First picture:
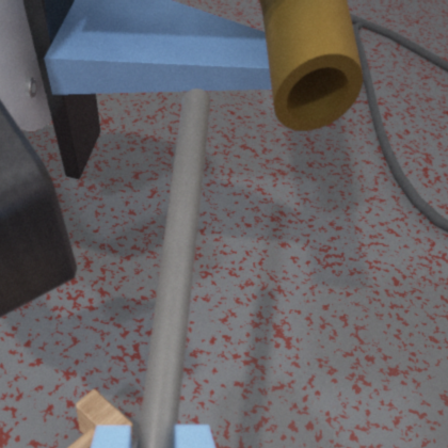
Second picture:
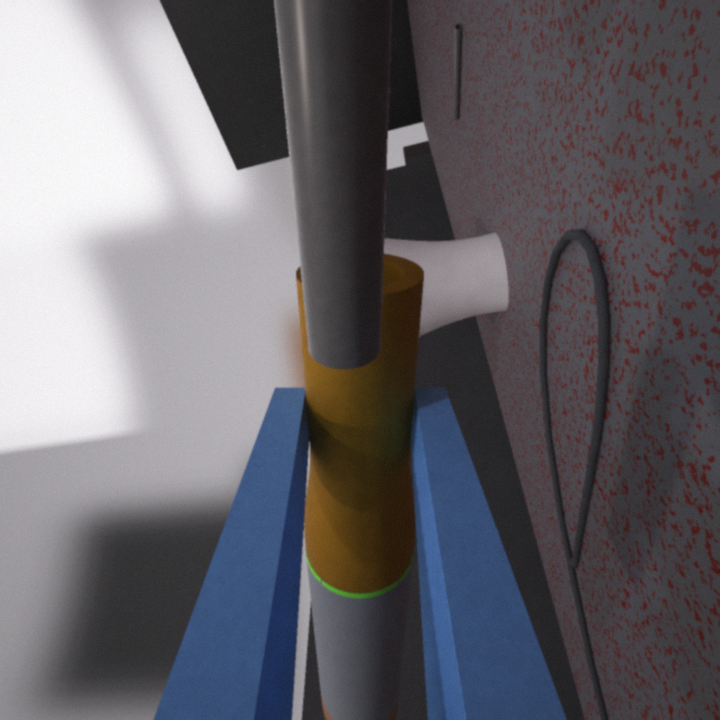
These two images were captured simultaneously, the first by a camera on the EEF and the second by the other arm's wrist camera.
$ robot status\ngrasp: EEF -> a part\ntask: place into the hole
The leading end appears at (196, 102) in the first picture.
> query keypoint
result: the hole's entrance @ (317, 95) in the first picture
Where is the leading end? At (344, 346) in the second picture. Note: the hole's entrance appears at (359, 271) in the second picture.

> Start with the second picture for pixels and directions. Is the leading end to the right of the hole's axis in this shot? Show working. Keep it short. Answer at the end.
Leading end at (344, 346), hole at (359, 271)
Gap along the axis ≈ 2.6 mm
Pushed straight in, it lands at (345, 372)
Its miss has a component of 14.5 px to the left
Scale that way ≈ 8.69 px/mm
Offset = 14.5 / 8.69 = 1.7 mm
Final answer: no
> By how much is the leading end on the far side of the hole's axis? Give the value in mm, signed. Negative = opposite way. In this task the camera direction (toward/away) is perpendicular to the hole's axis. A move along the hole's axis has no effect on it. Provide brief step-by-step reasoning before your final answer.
The second picture: leading end at (344, 346), hole at (359, 271)
The first picture: leading end at (196, 102), hole at (317, 95)
Let g be the gap along the axis, d the offset away from the second picture's camera, and s the offset to the right in the second picture
s ≈ -1.7 mm
In the second picture it looks -6.3 mm out along the axis: 0.94 g + 0.33 d = -6.3
In the first picture it looks -23.1 mm across the axis (right is positive): 0.91 d - 0.43 s = -23.1
Solving: g = 2.5 mm, d = -26.2 mm
Final answer: -26.2
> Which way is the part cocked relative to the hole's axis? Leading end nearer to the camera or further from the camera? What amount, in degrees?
7° further
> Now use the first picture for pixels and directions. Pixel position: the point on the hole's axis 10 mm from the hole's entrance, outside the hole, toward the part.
(322, 131)
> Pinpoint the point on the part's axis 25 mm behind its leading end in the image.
(185, 196)
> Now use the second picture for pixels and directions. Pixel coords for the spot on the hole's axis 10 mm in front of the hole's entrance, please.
(359, 196)
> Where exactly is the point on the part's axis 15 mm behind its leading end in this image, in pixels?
(338, 155)
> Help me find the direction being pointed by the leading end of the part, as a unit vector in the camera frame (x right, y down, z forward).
[0.00, 0.78, 0.62]
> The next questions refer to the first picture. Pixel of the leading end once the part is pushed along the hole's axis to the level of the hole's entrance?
(195, 93)
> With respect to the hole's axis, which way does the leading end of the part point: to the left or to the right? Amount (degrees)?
7° right
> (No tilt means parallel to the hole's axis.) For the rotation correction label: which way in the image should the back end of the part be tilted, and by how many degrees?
Right, 7°
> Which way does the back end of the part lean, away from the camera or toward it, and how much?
Toward the camera, 2 degrees.
